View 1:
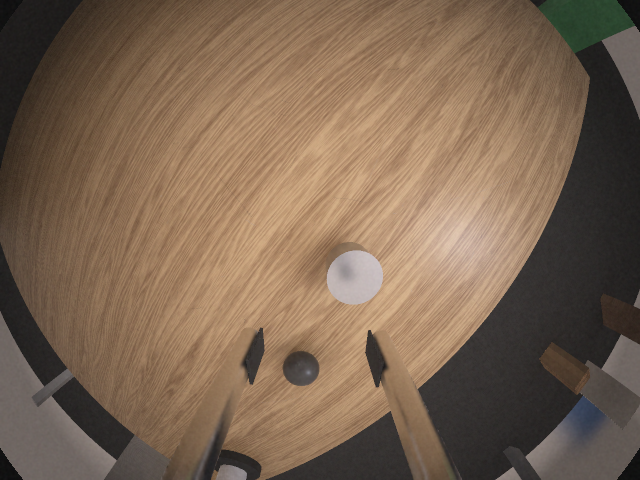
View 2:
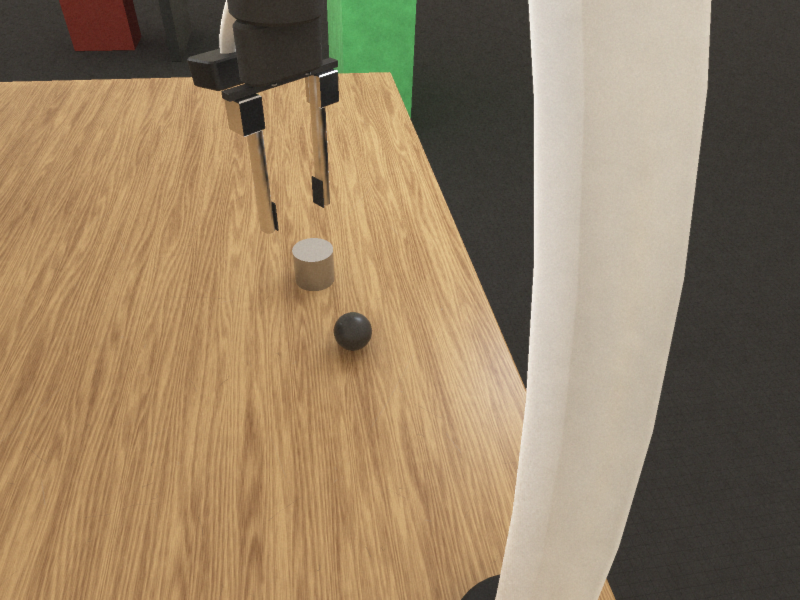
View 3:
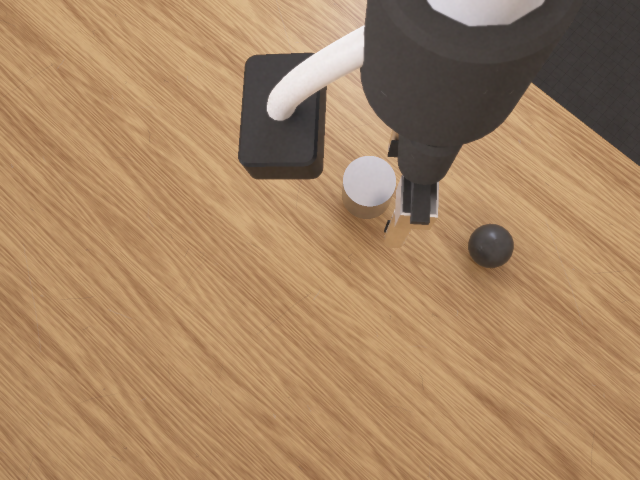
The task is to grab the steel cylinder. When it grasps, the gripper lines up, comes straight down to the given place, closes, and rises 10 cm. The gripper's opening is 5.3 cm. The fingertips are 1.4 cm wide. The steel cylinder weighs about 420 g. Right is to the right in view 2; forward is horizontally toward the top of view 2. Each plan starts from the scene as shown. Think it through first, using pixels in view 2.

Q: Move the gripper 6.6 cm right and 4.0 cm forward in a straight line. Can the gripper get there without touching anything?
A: Path of the gripper's tip: (296, 216) to (370, 196)
Height above the table: 9.9 cm to 9.9 cm
Nothing is in the way.
Answer: Yes

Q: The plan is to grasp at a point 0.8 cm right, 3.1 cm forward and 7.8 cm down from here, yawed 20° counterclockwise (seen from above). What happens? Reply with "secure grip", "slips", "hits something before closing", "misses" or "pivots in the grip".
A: Open fingertips: (301, 277) and (325, 250)
Their height above the table: 2.1 cm
Way in: clear.
The fingers overlap it by 1.7 cm from their tips.
Width at the pads: 4.1 cm
Once gripped, the pads press on it head-on.
Weight: about 420 g
Center of mass: (313, 264), 0.0 cm horizontally from the middle of where it's gripped
The pads can hold that.
Answer: secure grip

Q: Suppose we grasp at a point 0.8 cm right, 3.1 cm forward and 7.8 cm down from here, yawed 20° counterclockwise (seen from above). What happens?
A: Open fingertips: (301, 277) and (326, 249)
Their height above the table: 2.1 cm
Way in: clear.
The fingers overlap it by 1.7 cm from their tips.
Width at the pads: 4.1 cm
Once gripped, the pads press on it head-on.
Weight: about 420 g
Center of mass: (313, 264), 0.1 cm horizontally from the middle of where it's gripped
The pads can hold that.
Answer: It's held firmly, and lifts cleanly.
